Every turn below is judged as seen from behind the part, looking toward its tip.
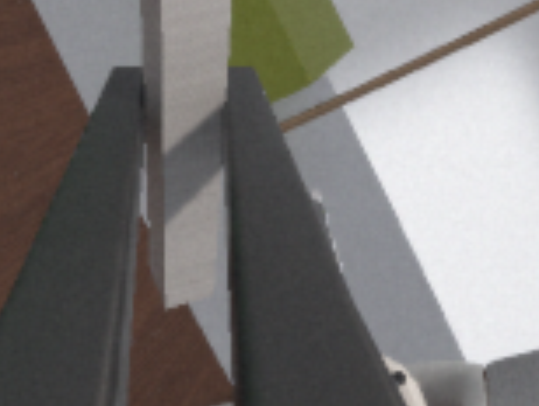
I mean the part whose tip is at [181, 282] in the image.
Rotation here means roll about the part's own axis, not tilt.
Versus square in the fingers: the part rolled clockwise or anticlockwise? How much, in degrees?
20 deg anticlockwise

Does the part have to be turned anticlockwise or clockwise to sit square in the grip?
Clockwise
